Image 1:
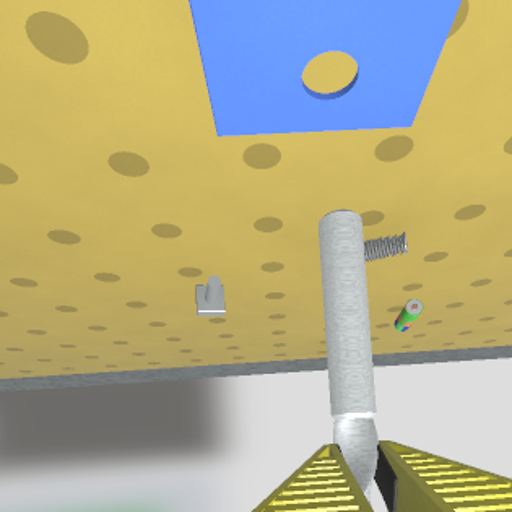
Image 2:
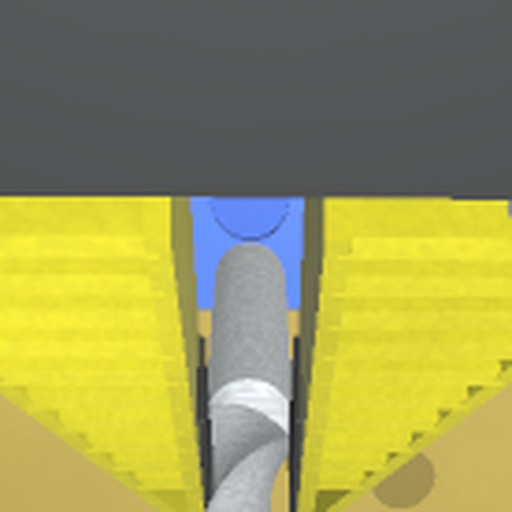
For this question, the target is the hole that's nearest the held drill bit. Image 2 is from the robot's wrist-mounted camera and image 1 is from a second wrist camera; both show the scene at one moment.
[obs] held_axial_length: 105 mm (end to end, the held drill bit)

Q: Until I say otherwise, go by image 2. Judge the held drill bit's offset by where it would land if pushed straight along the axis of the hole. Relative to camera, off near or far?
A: Far
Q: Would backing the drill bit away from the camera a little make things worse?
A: Yes
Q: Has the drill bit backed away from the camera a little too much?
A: Yes
